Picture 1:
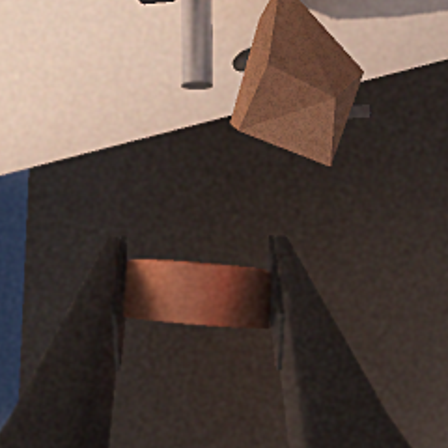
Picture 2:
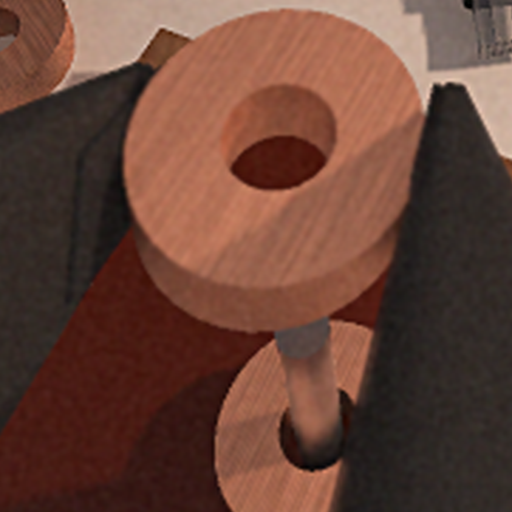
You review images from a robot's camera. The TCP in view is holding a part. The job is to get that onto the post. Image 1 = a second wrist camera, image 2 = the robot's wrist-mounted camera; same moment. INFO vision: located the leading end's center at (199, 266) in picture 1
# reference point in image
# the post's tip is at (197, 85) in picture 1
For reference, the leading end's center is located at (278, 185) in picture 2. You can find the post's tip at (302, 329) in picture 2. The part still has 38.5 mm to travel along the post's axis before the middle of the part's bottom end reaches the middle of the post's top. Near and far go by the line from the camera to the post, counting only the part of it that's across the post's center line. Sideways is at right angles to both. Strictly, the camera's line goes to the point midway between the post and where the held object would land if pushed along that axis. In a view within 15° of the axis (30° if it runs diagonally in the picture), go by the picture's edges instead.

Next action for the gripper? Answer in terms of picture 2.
Swing the part's tail end 5° left, pivoting on its leading end. Then guide it straight on.
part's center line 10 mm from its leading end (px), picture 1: (196, 316)
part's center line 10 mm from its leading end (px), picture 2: (279, 141)
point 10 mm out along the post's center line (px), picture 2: (297, 298)
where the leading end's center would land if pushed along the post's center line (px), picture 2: (301, 323)
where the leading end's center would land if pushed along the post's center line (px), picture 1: (198, 86)
